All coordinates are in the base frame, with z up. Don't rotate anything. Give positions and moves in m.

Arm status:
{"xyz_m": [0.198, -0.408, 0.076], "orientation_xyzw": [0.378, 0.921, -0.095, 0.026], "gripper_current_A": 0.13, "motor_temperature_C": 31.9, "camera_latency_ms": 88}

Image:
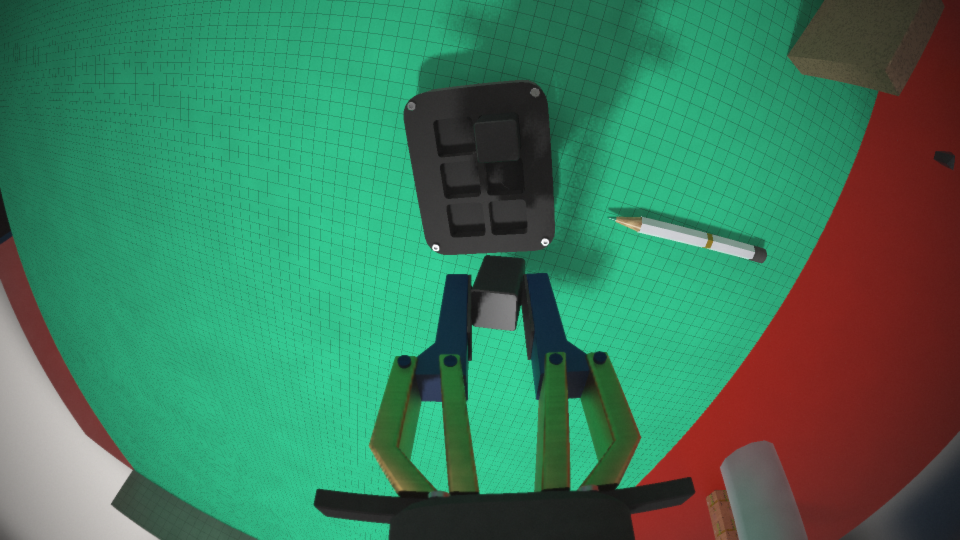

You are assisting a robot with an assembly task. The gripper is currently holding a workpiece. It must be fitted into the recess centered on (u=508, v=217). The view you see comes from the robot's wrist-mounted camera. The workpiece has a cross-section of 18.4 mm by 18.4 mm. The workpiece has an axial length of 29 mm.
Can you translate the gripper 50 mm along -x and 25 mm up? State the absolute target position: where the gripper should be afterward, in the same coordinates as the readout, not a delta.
[0.148, -0.408, 0.101]
